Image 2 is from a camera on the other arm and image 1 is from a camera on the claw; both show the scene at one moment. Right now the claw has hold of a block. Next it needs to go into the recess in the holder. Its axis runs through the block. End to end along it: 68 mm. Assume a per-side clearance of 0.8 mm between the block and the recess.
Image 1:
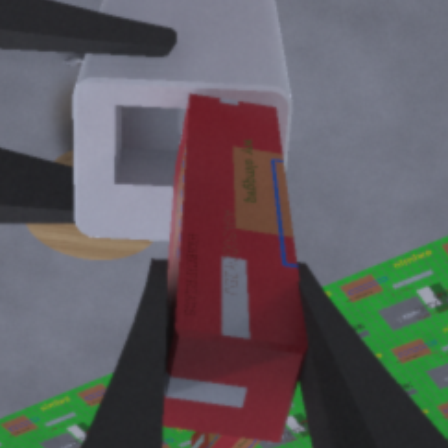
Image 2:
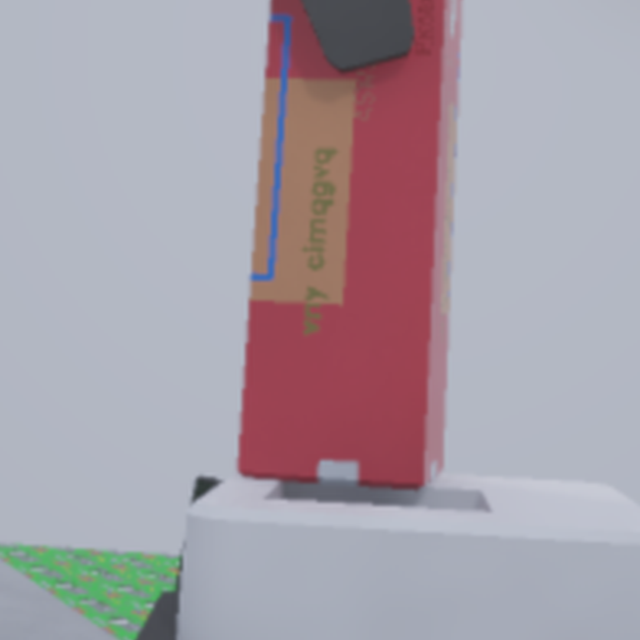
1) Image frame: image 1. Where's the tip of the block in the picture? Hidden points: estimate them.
[225, 135]
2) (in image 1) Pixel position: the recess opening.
[161, 147]
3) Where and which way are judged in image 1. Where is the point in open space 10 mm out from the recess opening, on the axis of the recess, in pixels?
[158, 173]
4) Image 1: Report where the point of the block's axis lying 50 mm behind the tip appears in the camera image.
[228, 299]
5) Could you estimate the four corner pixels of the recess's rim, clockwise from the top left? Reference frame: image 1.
[115, 105], [209, 109], [205, 188], [114, 183]
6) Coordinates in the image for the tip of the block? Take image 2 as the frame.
[344, 477]
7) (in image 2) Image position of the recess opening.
[380, 494]
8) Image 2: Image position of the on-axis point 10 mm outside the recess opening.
[385, 393]
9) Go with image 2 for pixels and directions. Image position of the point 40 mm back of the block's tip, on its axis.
[364, 127]
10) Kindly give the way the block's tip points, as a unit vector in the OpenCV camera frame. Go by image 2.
[-0.05, 0.98, -0.21]
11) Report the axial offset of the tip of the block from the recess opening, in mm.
0 mm
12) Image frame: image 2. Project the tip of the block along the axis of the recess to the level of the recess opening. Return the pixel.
[344, 478]
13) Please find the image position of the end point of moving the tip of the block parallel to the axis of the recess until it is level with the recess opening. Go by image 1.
[225, 135]
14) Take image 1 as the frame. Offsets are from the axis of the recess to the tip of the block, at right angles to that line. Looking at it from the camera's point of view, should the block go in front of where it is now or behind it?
behind
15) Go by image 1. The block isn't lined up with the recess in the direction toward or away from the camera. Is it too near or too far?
Too near
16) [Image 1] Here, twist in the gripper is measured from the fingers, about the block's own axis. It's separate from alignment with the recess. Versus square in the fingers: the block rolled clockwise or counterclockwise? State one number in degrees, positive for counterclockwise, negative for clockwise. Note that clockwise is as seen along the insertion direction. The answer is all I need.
-7
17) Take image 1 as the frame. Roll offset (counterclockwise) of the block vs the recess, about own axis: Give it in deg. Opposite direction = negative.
-7
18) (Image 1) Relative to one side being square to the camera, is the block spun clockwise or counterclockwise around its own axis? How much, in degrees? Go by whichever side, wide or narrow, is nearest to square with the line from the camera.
clockwise, 11°
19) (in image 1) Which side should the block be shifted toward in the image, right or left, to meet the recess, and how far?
Left, 15 mm
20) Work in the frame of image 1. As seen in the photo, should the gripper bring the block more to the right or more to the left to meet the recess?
It should bring it more to the left.
